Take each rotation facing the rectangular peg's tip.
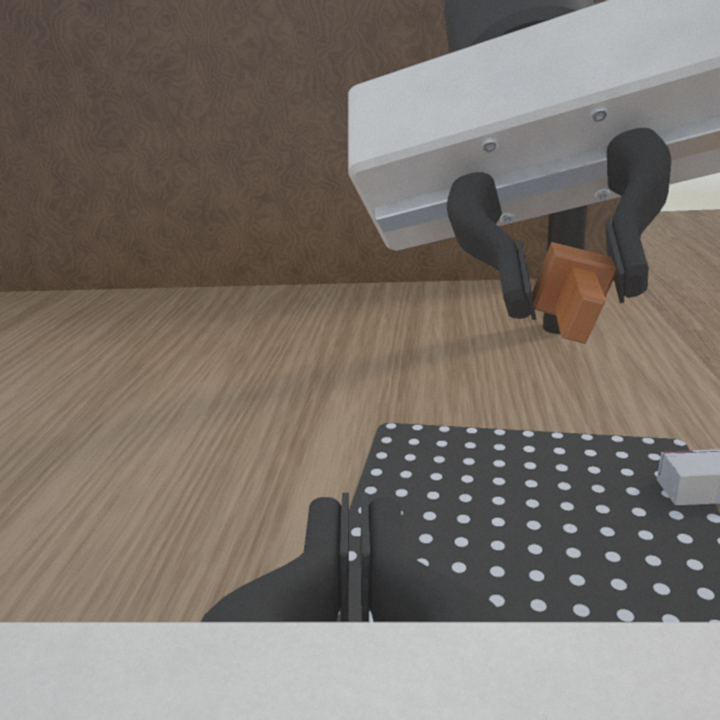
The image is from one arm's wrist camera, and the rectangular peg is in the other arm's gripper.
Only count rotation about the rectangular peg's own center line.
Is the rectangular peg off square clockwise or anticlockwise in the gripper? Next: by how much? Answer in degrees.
29.2° clockwise

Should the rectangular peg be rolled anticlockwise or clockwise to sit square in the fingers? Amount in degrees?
29.2° anticlockwise

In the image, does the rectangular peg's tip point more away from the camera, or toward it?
Toward
